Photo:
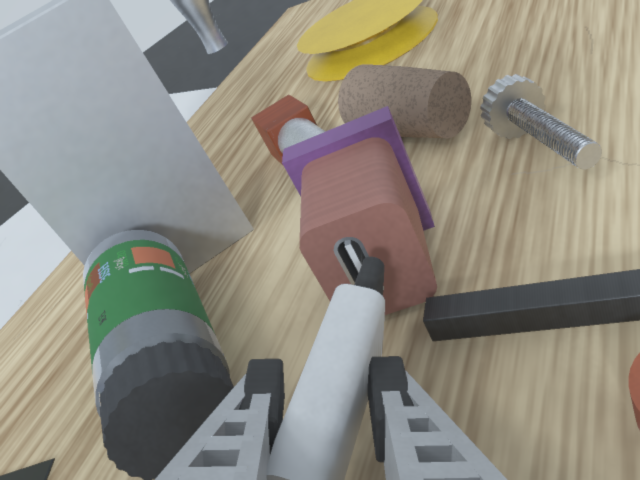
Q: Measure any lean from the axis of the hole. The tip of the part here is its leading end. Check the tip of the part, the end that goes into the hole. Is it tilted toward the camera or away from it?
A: Toward the camera
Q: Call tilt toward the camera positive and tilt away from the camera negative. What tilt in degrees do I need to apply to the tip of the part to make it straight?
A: -7°
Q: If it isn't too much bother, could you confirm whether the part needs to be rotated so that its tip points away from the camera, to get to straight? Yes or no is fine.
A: Yes
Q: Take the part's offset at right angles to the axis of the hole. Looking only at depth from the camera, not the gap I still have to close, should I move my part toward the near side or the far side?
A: Toward the far side.
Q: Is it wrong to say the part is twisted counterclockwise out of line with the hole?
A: Yes
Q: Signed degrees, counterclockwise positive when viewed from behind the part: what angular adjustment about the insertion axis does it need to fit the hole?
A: +23
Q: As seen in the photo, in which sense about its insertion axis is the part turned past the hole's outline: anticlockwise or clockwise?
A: clockwise
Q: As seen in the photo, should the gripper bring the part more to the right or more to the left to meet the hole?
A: It should bring it more to the left.
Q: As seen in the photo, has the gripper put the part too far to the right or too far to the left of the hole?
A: It has put it too far to the right.
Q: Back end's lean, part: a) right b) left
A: b
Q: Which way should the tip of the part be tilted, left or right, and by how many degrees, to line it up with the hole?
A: Left, 20 degrees
